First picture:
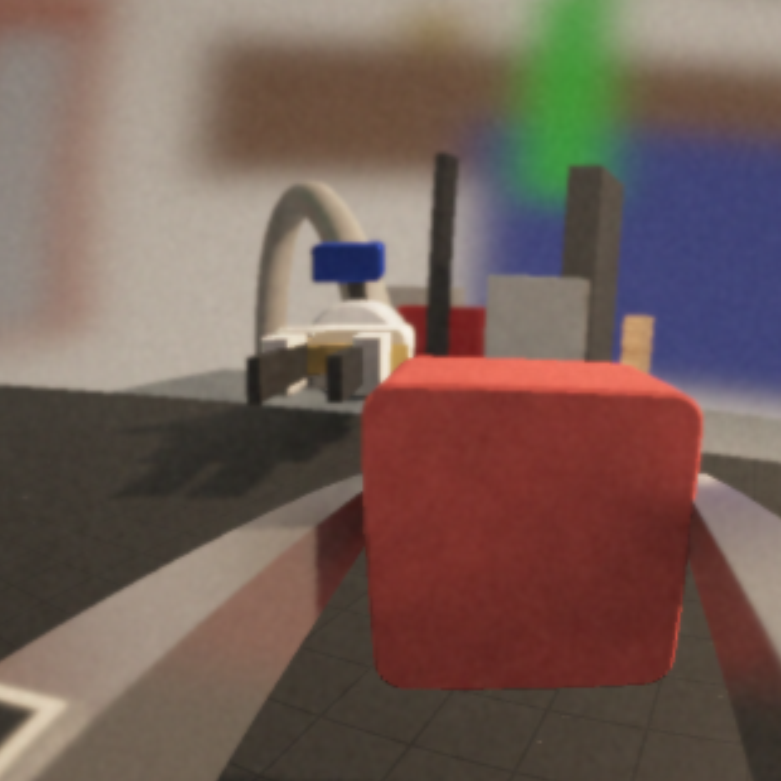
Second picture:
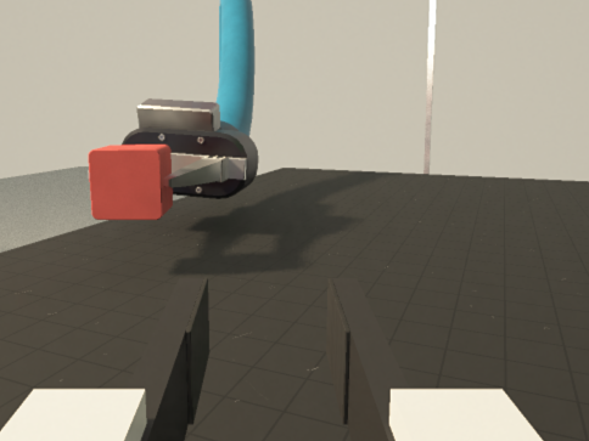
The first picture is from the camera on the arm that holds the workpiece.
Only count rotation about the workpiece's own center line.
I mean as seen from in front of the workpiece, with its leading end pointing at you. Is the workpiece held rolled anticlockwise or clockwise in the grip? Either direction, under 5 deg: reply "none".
none
